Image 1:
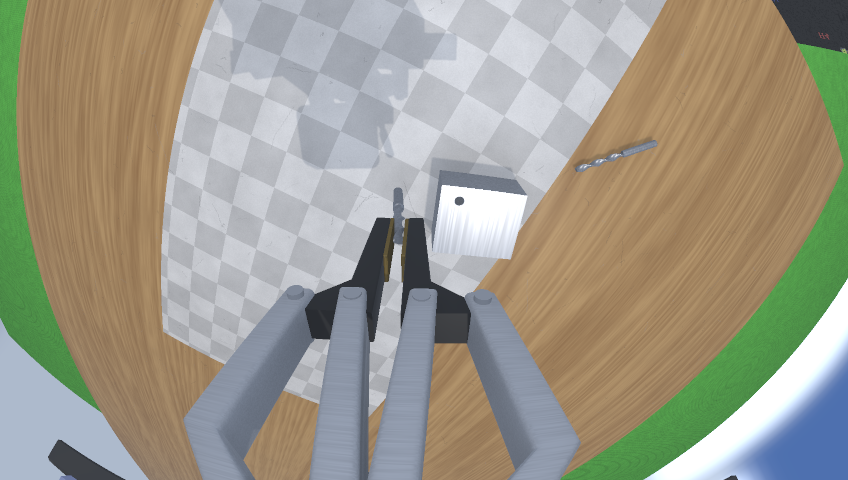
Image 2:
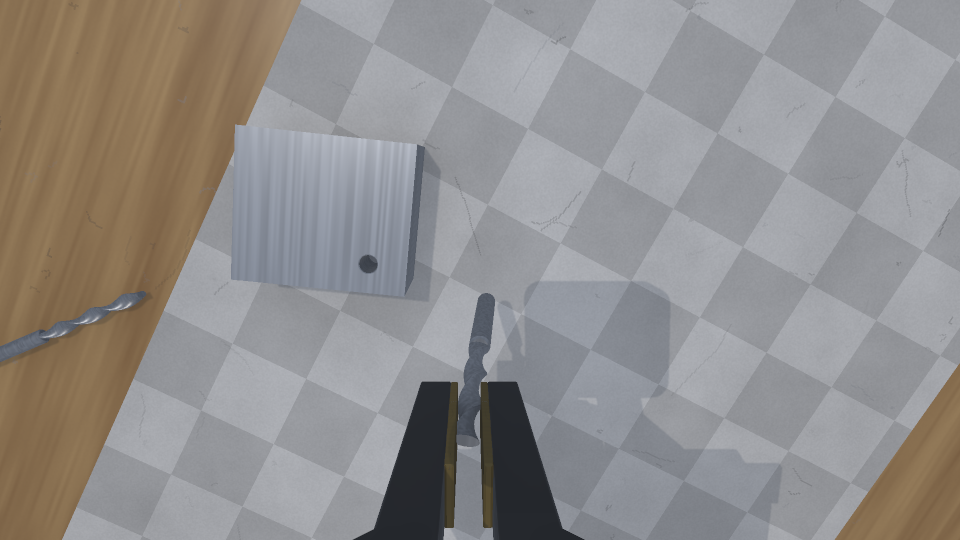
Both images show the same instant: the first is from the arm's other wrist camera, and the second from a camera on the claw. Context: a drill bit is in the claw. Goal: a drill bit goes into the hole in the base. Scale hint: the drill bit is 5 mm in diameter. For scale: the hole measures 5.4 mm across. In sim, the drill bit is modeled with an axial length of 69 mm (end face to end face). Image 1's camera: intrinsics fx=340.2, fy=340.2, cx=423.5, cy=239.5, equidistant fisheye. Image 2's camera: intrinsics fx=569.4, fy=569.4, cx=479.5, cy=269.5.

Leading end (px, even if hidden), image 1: (398, 191)
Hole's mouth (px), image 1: (459, 201)
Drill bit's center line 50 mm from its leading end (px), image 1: (399, 222)
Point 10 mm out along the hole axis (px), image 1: (461, 208)
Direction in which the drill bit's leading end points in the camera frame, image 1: [-0.08, -0.39, 0.92]
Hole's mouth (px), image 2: (368, 264)
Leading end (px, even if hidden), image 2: (486, 300)
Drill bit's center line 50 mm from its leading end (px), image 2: (473, 385)
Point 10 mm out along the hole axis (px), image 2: (361, 270)
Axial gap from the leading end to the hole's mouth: 9 mm
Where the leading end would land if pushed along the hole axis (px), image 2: (485, 293)
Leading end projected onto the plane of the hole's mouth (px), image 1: (399, 185)

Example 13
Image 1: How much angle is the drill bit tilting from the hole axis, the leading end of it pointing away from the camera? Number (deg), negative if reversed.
6

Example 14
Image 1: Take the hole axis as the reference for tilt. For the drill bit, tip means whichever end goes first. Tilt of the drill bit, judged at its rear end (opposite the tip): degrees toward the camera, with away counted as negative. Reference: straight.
6°

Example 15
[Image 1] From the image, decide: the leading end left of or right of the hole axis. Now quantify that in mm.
Left, 34 mm

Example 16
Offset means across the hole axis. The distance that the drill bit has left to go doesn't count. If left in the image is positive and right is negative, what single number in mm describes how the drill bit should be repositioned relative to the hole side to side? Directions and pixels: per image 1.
-34 mm

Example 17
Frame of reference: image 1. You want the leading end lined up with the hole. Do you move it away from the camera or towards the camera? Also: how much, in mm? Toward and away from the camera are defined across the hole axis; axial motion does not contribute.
Away, 11 mm

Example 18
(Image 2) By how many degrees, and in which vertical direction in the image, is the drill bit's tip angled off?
6° up

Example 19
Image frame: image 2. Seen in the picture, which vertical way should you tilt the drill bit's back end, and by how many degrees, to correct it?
Up, 6°
